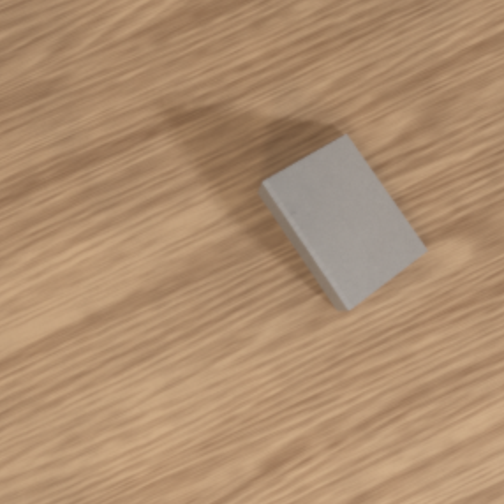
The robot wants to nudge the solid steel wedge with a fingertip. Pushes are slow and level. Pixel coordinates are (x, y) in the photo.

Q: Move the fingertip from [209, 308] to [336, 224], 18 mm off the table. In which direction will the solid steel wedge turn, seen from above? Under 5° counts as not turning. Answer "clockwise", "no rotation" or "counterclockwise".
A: no rotation
